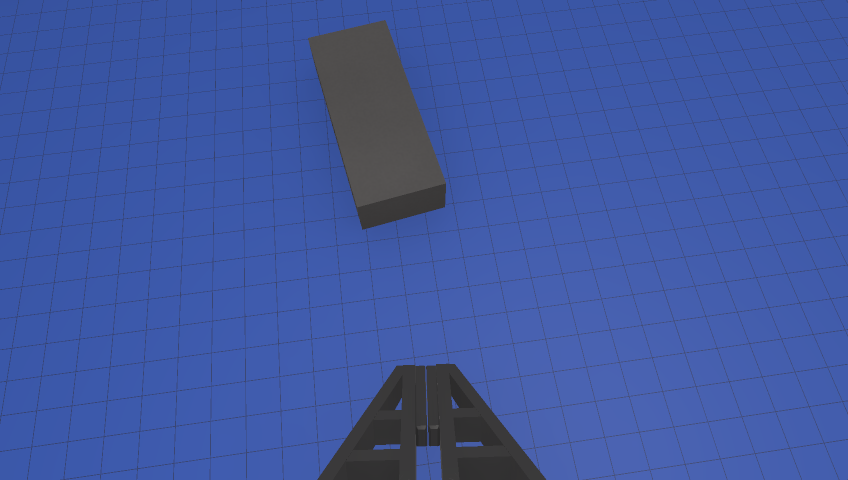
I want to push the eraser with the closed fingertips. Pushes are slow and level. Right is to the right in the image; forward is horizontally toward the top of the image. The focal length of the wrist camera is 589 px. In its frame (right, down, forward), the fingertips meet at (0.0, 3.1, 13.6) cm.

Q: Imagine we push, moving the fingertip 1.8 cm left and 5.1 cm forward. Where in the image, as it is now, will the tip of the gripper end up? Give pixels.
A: (356, 184)

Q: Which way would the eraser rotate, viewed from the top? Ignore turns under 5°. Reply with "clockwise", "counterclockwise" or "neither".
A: clockwise

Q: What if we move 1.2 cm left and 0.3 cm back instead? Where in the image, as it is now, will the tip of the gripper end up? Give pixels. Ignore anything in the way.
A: (374, 388)

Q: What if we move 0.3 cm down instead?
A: (426, 376)
